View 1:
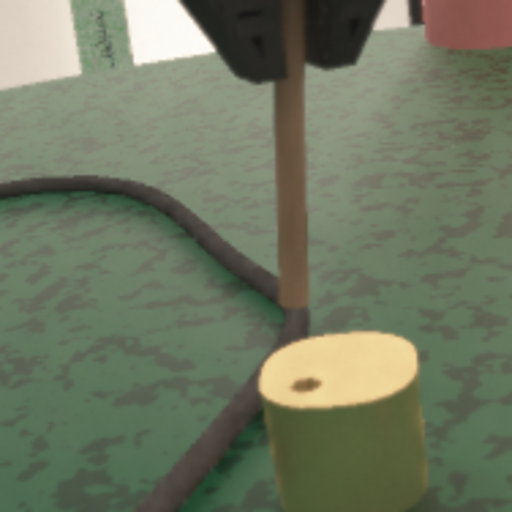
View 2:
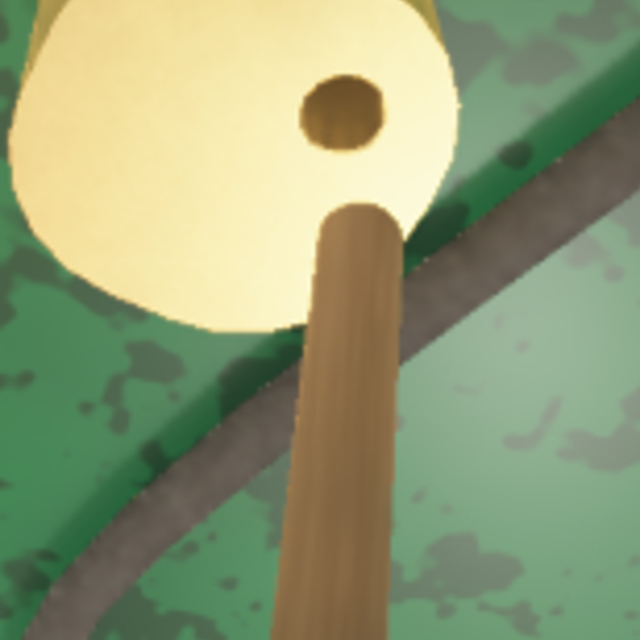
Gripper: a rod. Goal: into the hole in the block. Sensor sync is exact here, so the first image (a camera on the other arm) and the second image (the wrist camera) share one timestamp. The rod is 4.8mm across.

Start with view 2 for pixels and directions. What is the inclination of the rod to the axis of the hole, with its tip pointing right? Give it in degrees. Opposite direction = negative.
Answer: +6
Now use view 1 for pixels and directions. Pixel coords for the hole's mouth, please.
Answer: [306, 384]
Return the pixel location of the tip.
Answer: [294, 303]
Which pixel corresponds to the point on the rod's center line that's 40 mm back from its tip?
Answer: [288, 57]
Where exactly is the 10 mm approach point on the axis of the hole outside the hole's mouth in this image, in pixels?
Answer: [298, 330]
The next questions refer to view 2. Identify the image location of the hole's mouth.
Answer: [343, 115]
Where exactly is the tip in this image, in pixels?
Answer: [360, 238]
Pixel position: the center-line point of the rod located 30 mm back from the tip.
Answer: [329, 628]
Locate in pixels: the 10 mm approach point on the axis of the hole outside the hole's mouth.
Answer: [354, 196]
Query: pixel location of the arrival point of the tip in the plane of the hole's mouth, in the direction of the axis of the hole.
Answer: [343, 113]
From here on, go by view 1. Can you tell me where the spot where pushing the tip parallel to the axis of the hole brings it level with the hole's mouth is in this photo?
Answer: [306, 384]
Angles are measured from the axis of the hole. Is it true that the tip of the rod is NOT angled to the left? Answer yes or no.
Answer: no
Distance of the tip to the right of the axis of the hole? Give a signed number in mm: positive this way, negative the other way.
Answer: 0
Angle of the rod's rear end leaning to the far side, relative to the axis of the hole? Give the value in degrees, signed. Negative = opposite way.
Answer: +3
